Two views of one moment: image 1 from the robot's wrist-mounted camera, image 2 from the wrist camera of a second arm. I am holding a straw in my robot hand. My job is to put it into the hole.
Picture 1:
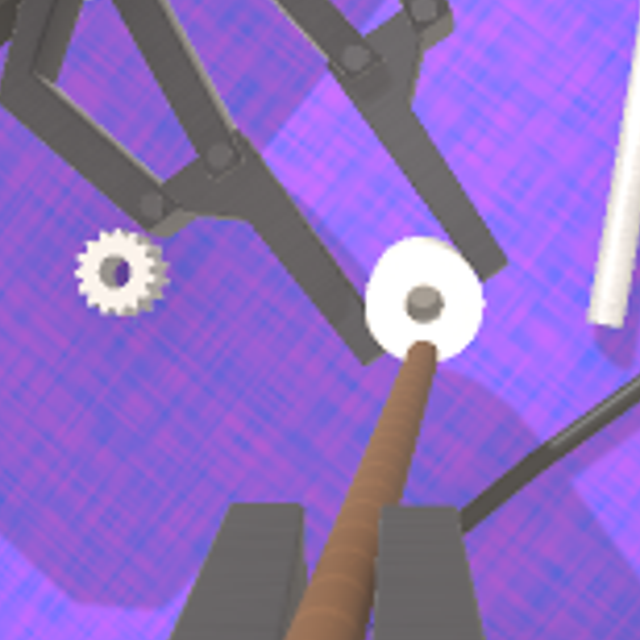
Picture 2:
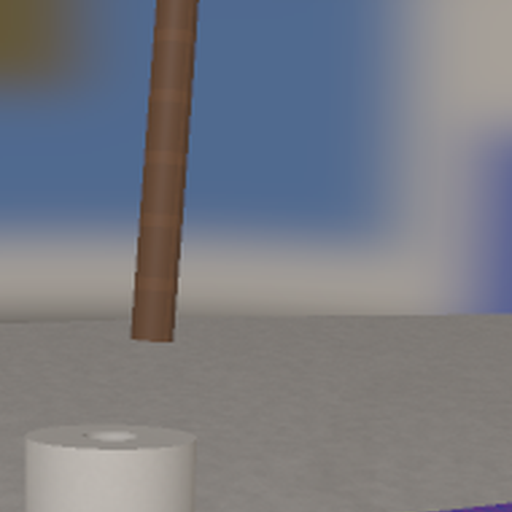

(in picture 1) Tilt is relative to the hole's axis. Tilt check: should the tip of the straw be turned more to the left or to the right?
left
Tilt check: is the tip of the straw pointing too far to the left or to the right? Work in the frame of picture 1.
right
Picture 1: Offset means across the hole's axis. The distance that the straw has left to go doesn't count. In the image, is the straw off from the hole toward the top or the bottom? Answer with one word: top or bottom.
bottom
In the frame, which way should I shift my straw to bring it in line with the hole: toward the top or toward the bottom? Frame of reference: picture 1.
top
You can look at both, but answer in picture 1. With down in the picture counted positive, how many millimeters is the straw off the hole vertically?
7.2 mm
